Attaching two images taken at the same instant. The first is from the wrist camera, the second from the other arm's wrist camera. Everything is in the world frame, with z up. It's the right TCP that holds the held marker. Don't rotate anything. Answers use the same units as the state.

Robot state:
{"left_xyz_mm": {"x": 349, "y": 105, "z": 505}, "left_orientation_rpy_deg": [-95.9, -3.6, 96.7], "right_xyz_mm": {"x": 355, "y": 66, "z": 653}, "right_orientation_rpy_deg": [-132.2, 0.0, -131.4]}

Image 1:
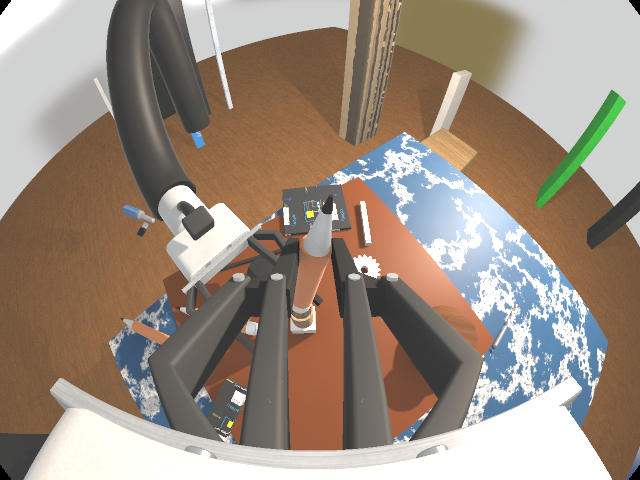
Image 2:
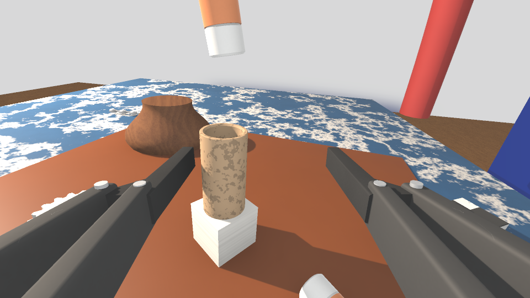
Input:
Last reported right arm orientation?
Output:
[-132.2, 0.0, -131.4]

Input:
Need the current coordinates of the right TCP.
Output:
{"x": 355, "y": 66, "z": 653}
